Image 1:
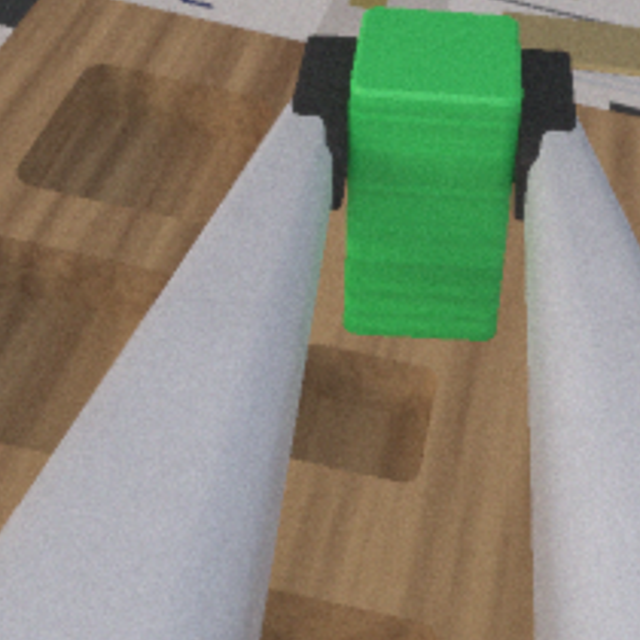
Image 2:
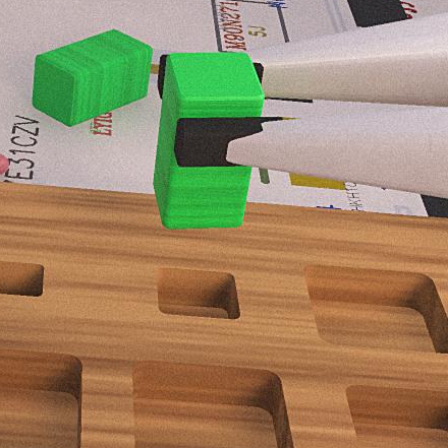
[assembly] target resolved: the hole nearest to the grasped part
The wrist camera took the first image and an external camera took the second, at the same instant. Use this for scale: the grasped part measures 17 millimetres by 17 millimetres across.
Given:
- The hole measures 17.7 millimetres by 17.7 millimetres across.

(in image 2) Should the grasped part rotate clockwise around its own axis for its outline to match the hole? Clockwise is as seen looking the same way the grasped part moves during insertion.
yes
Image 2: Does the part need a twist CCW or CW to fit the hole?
It needs a 7° twist CW.
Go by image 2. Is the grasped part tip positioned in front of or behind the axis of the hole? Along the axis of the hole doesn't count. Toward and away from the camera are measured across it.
behind
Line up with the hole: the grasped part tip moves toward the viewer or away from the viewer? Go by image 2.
toward
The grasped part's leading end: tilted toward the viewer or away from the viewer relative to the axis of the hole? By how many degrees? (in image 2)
away, 7°
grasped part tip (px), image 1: (422, 288)
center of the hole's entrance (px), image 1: (358, 409)
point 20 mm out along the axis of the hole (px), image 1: (381, 294)
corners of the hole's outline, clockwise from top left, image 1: (305, 340), (440, 370), (417, 486), (268, 453)
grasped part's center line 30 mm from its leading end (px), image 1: (437, 71)
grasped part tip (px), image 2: (196, 204)
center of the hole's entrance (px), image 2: (197, 292)
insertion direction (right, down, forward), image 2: [-0.08, 0.83, 0.56]
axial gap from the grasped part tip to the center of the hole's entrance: 20 mm
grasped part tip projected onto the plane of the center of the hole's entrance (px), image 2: (184, 280)
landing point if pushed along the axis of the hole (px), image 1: (397, 400)
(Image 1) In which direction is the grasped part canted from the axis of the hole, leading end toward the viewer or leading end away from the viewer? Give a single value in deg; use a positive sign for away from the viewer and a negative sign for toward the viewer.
-2
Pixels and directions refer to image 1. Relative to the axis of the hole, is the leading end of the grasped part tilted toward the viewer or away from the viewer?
toward
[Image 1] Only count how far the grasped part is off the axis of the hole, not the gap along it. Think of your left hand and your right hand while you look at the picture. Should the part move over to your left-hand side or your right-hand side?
It should move over to the left-hand side.
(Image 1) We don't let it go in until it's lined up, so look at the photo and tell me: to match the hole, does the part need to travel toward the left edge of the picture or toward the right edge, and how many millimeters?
Toward the left edge, 4 mm
